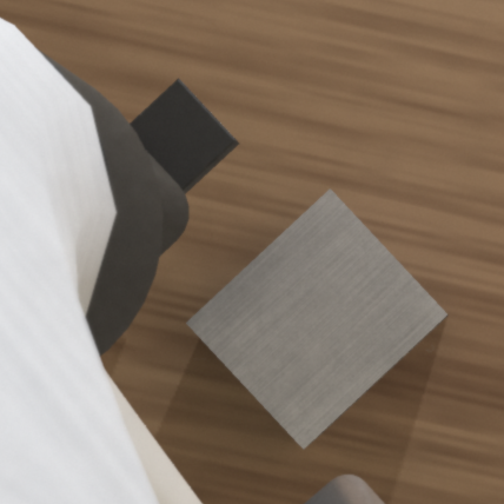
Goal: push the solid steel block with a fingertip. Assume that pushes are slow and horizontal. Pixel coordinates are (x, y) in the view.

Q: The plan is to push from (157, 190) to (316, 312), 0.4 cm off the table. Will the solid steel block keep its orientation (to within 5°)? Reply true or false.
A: true
